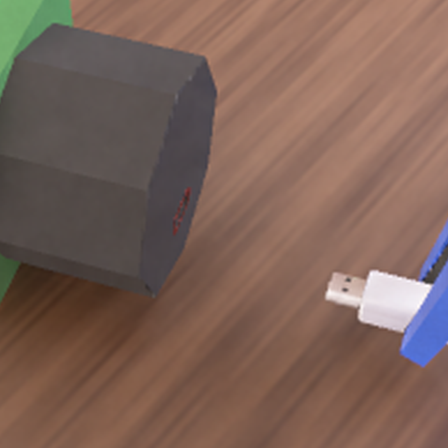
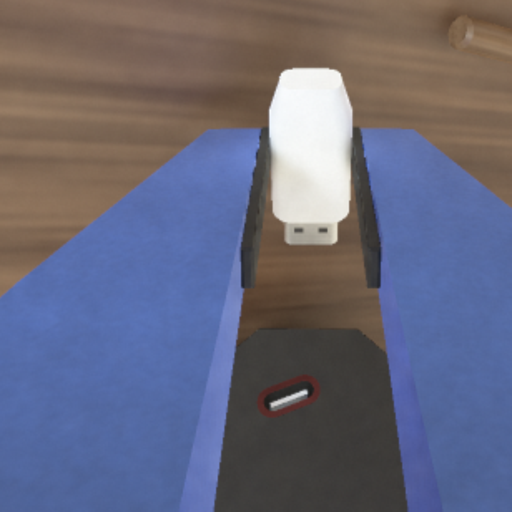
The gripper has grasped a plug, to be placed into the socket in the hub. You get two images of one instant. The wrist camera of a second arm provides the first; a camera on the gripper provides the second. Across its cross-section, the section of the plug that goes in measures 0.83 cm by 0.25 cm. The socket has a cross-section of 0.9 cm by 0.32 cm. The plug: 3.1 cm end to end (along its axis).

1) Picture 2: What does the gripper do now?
Twist the plug 22 degrees counterclockwise, as seen from its back end. Shift the plug 4.0 mm left and 6.0 mm towards the camera. Then push it straight in.
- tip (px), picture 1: (329, 285)
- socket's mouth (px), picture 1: (181, 210)
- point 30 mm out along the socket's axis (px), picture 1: (327, 247)
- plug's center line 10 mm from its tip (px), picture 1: (379, 298)
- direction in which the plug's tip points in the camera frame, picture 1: [-0.95, -0.21, 0.23]
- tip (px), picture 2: (310, 239)
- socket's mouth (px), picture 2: (288, 395)
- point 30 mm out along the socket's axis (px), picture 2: (285, 280)
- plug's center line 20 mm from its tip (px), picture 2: (310, 142)
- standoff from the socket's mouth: 32.1 mm
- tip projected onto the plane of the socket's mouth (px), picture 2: (311, 362)
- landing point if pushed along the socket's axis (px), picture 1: (172, 245)
